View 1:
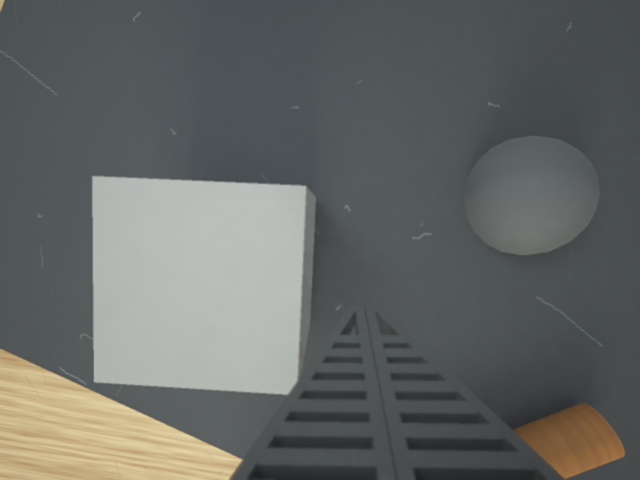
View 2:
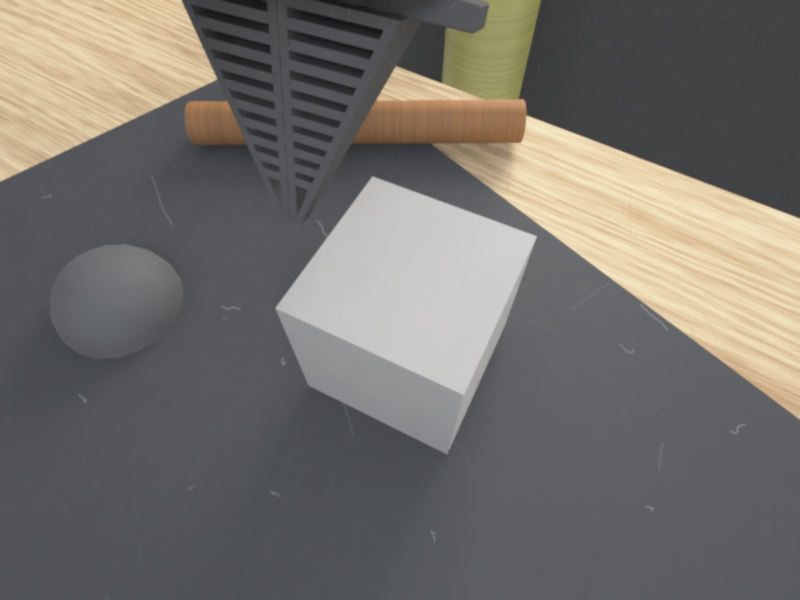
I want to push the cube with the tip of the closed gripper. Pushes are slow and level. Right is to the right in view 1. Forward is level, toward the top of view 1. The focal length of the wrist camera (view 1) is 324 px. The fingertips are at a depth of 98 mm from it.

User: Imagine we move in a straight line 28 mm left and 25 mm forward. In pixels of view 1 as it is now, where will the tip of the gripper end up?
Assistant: (272, 229)

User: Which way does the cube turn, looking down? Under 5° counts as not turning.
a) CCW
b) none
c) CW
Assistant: a

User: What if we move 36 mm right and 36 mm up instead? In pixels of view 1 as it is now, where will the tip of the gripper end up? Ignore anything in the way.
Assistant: (576, 370)
